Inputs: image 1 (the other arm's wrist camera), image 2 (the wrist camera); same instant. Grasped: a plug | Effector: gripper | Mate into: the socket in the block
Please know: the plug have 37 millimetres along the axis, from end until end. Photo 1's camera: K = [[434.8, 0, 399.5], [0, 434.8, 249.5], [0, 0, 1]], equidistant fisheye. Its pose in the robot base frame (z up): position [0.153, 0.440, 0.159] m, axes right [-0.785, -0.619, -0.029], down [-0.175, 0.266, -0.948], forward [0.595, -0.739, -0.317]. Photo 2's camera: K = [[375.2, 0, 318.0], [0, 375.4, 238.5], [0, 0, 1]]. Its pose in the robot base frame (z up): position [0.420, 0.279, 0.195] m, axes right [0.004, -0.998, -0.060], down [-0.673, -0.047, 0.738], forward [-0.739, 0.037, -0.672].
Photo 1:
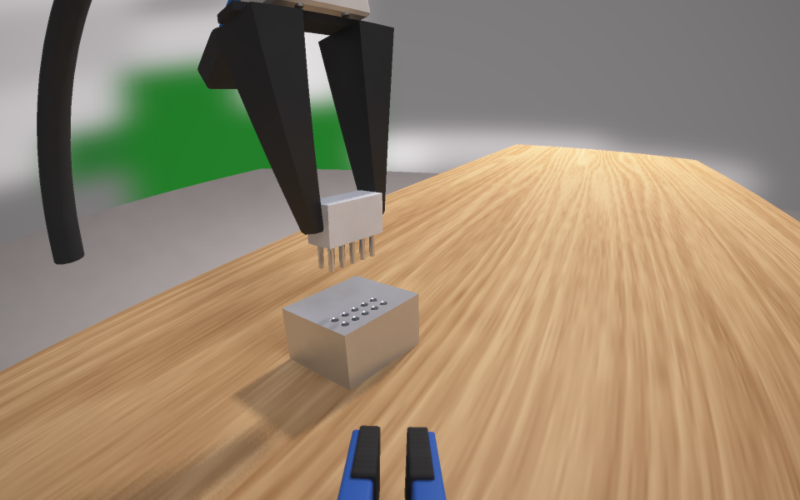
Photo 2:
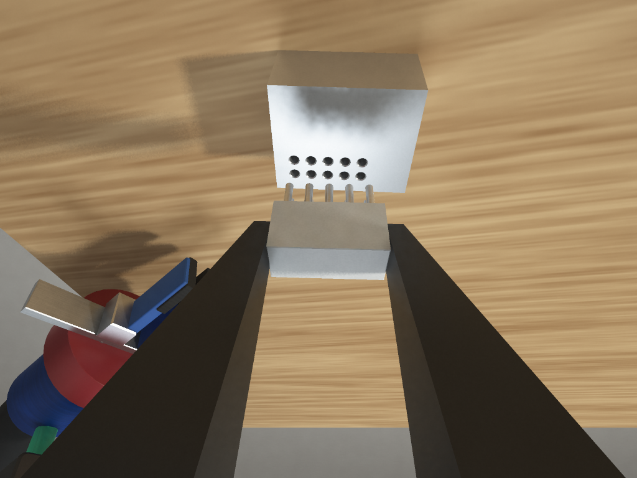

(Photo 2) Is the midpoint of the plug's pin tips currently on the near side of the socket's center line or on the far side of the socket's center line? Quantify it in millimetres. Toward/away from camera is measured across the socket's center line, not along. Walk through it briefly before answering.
Photo 2: leading end at (329, 194), socket at (327, 168)
Photo 1: leading end at (347, 261), socket at (359, 311)
Let g be the gap along the axis, d the offset away from photo 2's camera, and s the offset to the right in photo 2
s ≈ 1.3 mm
In photo 2 it looks 10.3 mm out along the axis: 0.6 g + 0.8 d = 10.3
In photo 1 it looks 28.2 mm out along the axis: 0.9 g - 0.32 d + 0.3 s = 28.2
Solving: g = 28.0 mm, d = -8.1 mm
Answer: 8.1 mm to the near side
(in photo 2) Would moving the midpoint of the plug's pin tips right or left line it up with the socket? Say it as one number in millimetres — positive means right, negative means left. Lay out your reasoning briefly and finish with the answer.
Leading end at (329, 194), socket at (327, 168)
Gap along the axis ≈ 28.0 mm
Pushed straight in, it lands at (331, 154)
Its miss has a component of 2.8 px right
Scale that way ≈ 2.13 px/mm
Offset = 2.8 / 2.13 = 1.3 mm
Answer: -1.3
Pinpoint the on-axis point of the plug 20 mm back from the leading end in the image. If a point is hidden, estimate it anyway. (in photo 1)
(346, 226)
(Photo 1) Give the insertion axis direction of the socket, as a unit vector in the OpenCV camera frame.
[0.03, 0.95, 0.32]
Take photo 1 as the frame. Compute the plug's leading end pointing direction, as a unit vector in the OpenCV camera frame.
[0.00, 0.95, 0.30]
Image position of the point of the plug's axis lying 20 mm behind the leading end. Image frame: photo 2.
(328, 229)
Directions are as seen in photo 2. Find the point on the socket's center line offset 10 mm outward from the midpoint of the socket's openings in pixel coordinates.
(326, 181)
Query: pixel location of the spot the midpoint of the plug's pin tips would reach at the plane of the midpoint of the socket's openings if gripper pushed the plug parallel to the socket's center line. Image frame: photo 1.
(351, 306)
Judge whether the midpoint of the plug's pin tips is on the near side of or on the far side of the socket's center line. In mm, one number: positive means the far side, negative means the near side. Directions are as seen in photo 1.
6.9
